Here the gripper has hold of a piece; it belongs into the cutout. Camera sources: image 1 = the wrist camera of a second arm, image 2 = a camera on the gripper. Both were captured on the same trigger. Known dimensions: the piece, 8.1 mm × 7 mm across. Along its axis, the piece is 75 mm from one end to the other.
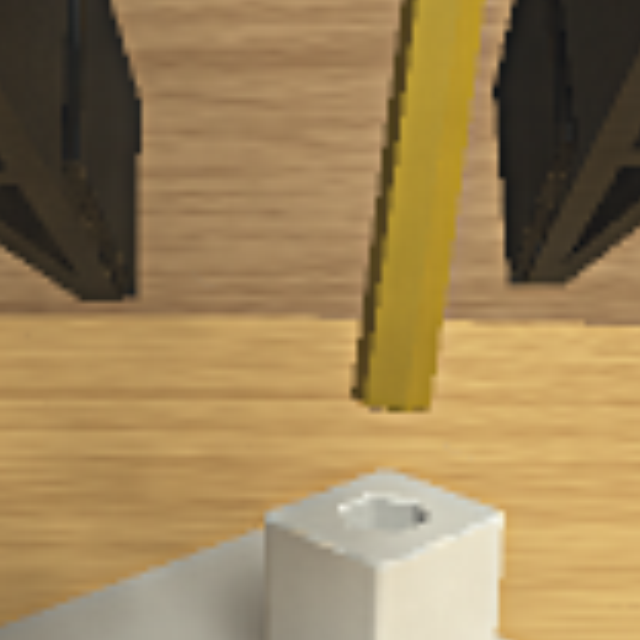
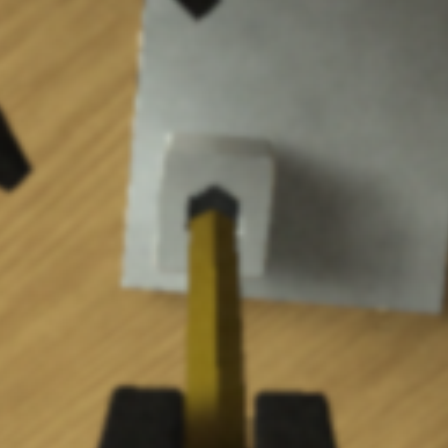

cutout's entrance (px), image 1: (384, 512)
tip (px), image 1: (390, 405)
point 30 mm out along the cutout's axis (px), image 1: (390, 223)
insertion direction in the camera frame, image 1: [-0.01, 0.92, 0.38]
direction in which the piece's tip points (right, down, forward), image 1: [-0.12, 0.97, 0.22]
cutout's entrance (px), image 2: (214, 215)
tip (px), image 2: (212, 234)
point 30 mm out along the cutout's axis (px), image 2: (211, 259)
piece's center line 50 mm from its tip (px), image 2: (215, 409)
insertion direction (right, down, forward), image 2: [-0.02, -0.21, 0.98]
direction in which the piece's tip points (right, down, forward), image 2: [-0.04, -0.41, 0.91]
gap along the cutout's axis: 11.5 mm
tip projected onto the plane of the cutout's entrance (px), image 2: (213, 218)
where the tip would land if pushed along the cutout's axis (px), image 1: (388, 511)
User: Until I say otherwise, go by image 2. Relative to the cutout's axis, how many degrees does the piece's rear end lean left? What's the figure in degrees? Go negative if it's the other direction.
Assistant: -1
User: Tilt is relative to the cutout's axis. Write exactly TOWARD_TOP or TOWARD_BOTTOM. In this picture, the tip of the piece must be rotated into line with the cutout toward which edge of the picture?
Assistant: TOWARD_BOTTOM
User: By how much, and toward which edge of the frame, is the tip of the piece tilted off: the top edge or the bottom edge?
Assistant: 12° toward the top edge
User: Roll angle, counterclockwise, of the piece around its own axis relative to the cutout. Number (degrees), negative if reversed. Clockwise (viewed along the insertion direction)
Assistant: 3
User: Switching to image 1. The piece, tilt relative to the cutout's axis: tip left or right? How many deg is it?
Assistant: left, 6°
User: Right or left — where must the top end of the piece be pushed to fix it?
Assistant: It must be pushed to the left.
